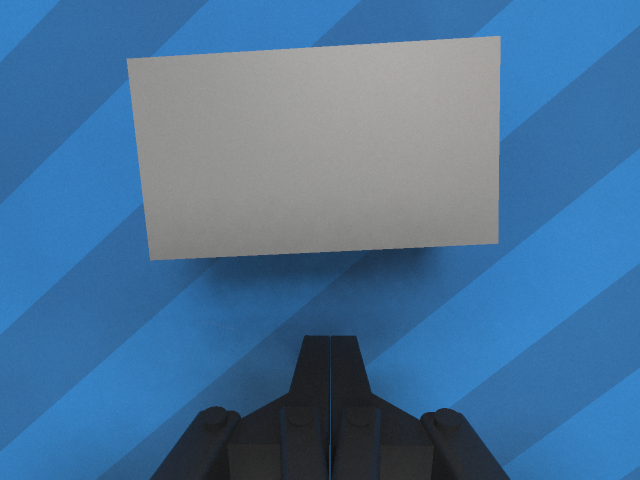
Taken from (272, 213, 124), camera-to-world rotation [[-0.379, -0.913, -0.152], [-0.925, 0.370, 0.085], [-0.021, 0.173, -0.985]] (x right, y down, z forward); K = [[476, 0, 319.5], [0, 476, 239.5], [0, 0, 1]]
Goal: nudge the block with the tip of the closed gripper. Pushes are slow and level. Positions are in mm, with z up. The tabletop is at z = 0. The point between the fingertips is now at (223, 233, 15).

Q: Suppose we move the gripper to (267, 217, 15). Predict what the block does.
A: It slides along with almost no turn.
